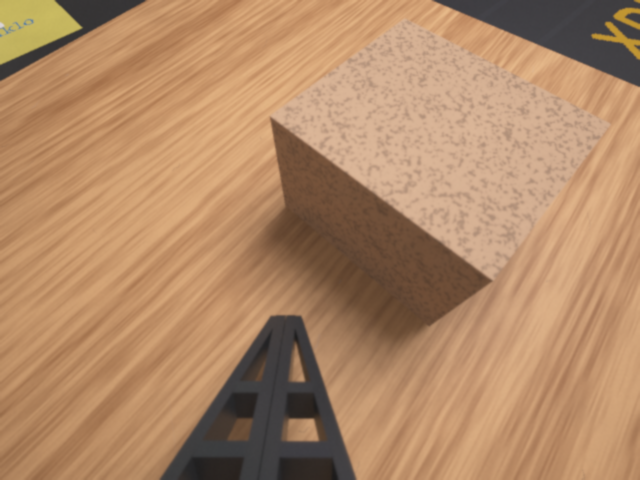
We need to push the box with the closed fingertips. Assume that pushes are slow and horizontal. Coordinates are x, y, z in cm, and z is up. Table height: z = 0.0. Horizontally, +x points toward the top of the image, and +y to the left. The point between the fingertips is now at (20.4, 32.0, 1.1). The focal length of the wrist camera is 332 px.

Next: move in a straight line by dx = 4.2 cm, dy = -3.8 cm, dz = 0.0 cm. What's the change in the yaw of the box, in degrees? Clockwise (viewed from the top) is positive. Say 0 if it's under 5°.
0
